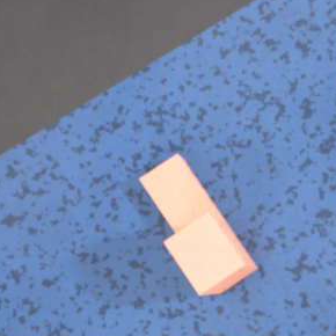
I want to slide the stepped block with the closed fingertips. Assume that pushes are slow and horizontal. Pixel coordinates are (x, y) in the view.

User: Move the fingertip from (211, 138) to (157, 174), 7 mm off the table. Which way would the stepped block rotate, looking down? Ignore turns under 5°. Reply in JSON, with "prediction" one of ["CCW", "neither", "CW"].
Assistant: {"prediction": "CCW"}
